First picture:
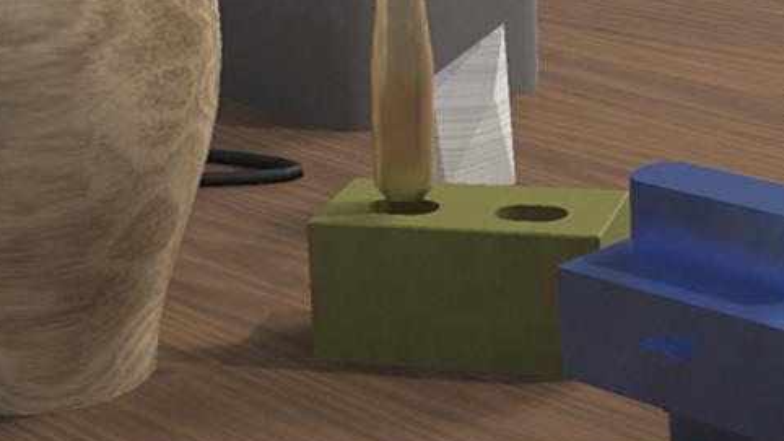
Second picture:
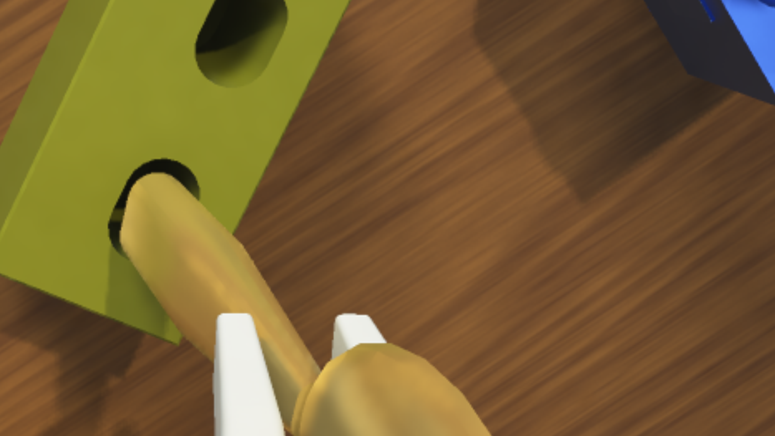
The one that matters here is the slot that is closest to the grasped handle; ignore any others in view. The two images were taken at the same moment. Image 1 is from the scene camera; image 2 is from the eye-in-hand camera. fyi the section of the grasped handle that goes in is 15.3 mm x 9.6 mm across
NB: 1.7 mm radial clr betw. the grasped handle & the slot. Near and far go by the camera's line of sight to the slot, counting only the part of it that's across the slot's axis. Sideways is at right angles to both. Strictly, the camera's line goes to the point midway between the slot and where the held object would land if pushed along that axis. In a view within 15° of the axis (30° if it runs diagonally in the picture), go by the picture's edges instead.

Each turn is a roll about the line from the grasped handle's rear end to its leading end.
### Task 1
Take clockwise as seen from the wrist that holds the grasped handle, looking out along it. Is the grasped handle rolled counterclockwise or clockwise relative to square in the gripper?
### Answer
clockwise

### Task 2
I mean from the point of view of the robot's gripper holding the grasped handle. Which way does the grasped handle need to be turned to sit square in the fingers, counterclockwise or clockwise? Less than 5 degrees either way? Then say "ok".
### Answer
counterclockwise

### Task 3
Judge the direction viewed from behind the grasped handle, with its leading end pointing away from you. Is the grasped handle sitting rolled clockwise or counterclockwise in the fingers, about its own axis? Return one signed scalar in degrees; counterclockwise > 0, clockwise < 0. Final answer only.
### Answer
-11
